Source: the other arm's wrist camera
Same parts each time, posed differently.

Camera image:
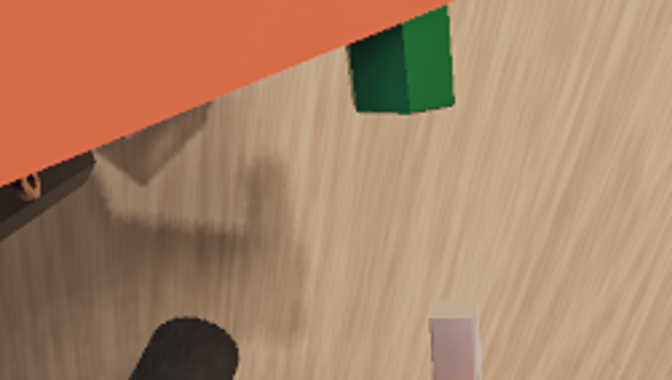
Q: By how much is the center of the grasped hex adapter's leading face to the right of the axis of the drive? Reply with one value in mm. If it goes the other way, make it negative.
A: -5
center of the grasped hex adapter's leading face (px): (402, 105)
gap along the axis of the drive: 28 mm

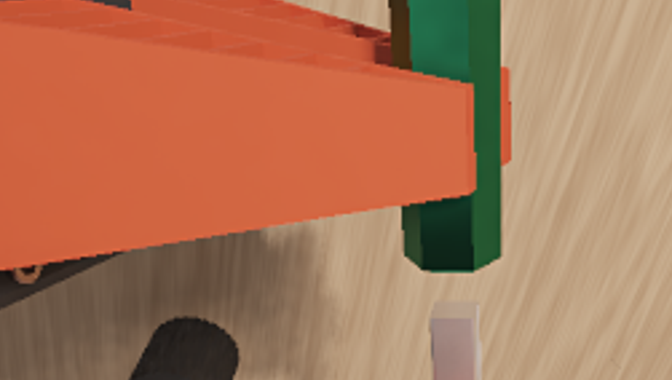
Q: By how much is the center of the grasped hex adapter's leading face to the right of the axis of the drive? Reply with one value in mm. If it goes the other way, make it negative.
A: 0
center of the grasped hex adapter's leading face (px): (452, 258)
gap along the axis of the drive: 8 mm

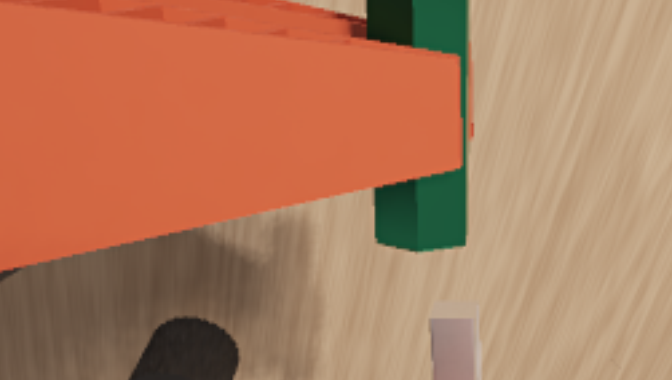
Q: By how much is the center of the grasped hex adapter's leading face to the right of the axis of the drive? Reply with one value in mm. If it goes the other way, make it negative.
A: -4
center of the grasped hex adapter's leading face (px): (423, 238)
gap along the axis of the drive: 11 mm

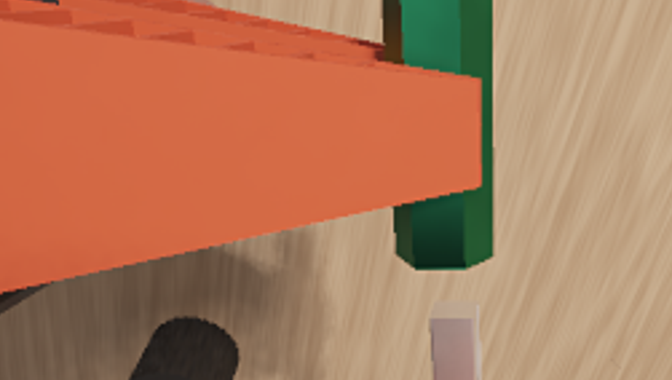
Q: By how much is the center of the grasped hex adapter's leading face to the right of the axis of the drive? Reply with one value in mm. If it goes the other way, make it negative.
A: -1
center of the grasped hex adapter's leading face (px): (444, 257)
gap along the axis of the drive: 8 mm

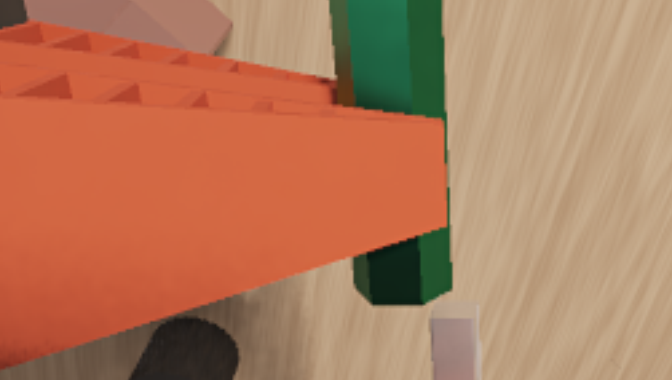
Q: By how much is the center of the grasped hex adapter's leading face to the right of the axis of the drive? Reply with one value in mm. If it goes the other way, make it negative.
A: -7
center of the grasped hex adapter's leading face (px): (403, 290)
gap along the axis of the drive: 4 mm

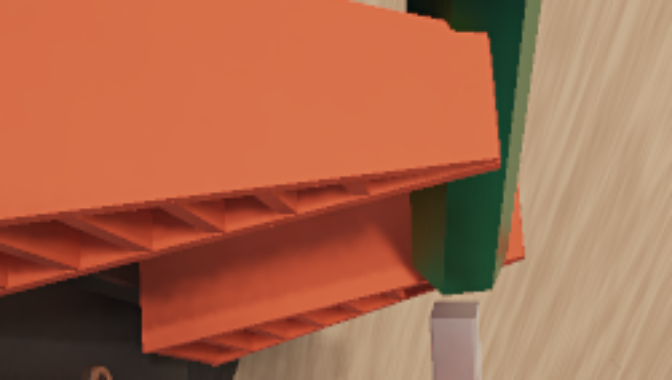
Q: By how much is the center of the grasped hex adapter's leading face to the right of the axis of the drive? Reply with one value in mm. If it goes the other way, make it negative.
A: 1
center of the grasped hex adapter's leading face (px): (460, 260)
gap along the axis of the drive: 7 mm

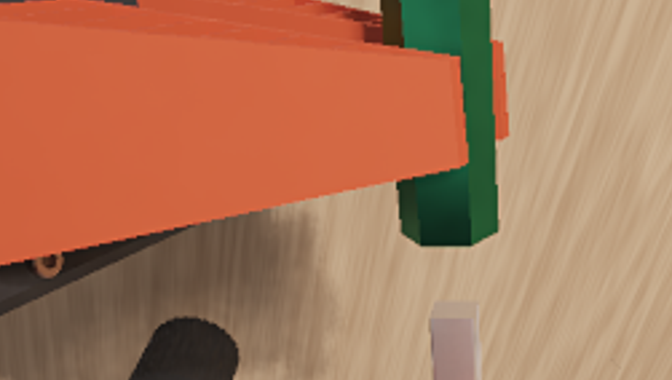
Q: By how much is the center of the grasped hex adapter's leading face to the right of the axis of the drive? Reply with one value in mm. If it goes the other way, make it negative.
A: 0
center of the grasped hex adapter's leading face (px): (450, 234)
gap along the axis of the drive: 10 mm

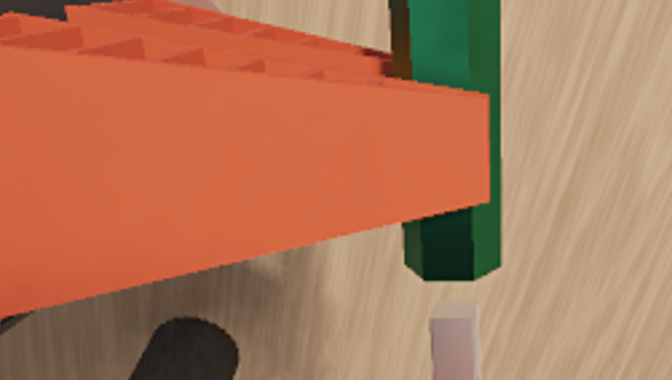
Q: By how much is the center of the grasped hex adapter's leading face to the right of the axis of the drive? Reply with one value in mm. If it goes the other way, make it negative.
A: 0
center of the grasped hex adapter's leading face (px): (453, 267)
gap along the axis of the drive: 6 mm
